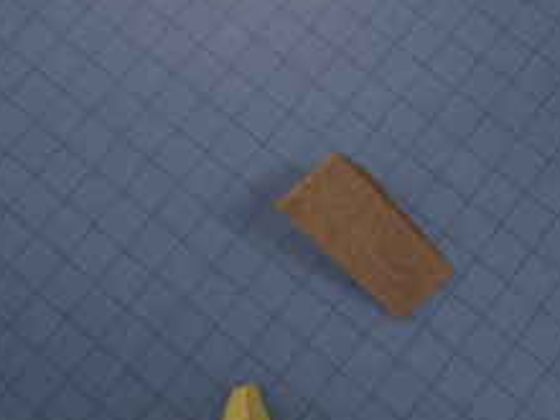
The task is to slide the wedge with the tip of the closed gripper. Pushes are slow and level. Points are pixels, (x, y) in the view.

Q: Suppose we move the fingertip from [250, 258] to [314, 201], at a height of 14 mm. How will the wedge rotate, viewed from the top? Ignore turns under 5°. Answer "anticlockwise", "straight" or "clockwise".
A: clockwise
